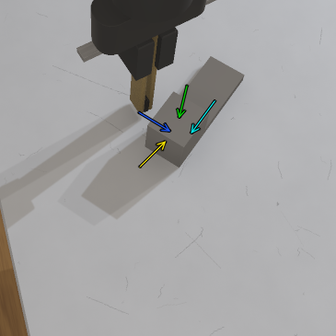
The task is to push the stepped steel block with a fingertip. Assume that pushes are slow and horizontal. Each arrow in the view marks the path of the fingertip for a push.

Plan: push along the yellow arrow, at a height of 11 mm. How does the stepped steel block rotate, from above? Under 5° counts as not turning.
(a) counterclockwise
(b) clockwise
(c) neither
c
